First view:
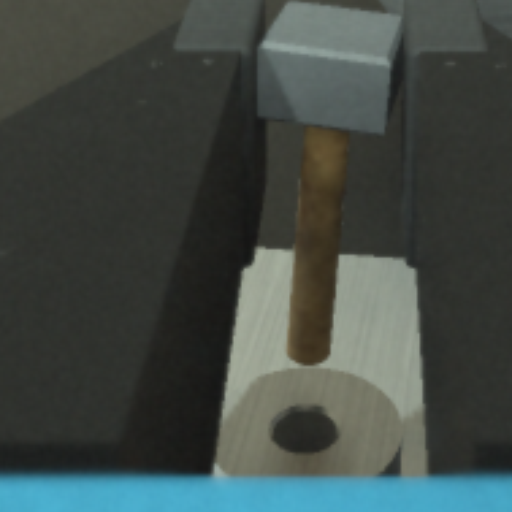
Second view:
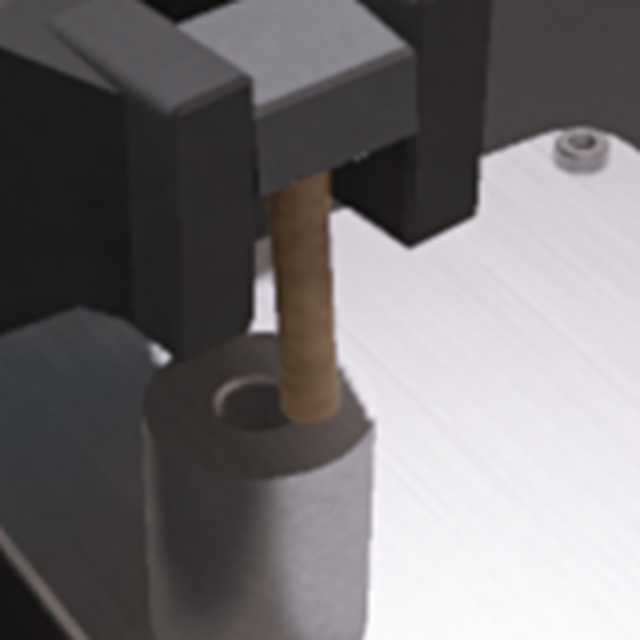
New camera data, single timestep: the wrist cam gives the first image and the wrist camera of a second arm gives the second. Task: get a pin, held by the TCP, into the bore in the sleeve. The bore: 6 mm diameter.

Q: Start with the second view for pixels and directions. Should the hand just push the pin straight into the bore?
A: Not yet. Tilt the pin's top 3° right and 3° farther from the camera, pivoting on its tip. Move the pin 4 mm left and 5 mm farther from the camera. Then guide it straight in.
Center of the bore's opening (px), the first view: (305, 428)
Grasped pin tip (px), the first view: (307, 354)
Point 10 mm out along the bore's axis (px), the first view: (305, 332)
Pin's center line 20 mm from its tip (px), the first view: (324, 164)
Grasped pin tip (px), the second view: (310, 408)
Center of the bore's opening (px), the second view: (259, 403)
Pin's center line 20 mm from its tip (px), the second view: (298, 198)
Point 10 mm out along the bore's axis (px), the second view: (258, 299)
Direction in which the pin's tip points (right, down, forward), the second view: [0.16, 0.71, 0.69]
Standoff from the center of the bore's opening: 3 mm
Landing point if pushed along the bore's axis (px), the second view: (310, 442)
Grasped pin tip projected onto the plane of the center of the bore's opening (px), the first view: (307, 386)
